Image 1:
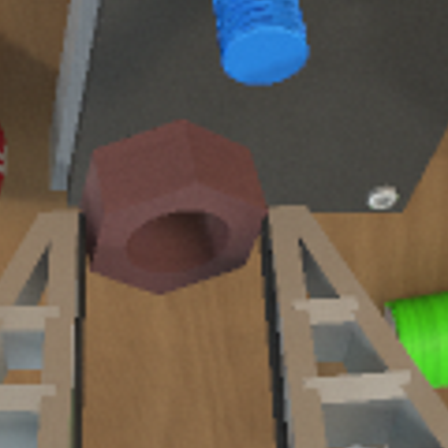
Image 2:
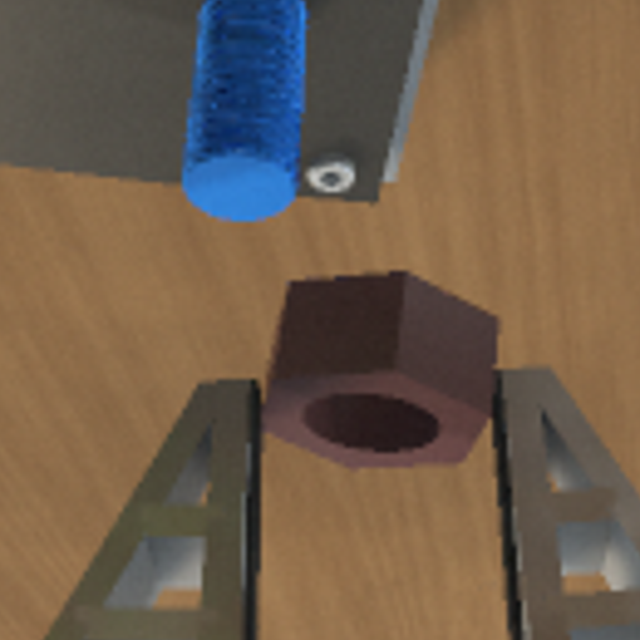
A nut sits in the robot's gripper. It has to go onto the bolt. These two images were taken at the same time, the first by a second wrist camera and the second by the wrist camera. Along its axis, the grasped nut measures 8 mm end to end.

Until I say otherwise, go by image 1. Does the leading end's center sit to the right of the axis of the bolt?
No

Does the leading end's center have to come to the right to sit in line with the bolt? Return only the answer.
Yes

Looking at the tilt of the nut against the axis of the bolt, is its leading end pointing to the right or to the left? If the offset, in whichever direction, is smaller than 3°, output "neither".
Left

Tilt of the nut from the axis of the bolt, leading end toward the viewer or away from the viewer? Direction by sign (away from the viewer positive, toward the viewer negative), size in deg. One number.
3.1

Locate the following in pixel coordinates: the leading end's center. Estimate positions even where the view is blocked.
(163, 177)

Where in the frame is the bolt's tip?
(265, 58)

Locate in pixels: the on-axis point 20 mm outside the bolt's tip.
(290, 208)

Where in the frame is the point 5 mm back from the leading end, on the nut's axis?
(171, 215)

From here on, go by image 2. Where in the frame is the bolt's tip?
(239, 189)

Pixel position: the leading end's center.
(384, 325)

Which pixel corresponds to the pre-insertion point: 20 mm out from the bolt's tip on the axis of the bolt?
(221, 394)

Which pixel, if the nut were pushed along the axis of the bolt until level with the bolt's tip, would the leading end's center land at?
(384, 180)

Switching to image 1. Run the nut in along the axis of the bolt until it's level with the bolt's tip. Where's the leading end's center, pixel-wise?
(154, 71)

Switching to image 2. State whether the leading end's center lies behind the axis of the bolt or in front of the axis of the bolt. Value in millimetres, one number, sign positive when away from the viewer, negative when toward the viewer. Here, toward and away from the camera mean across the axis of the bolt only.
-2.0

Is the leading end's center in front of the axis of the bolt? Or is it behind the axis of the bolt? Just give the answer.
In front

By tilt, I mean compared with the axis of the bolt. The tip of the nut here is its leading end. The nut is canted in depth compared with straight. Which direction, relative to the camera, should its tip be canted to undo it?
Away from the camera

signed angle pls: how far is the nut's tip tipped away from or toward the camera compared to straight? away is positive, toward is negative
-4.2°
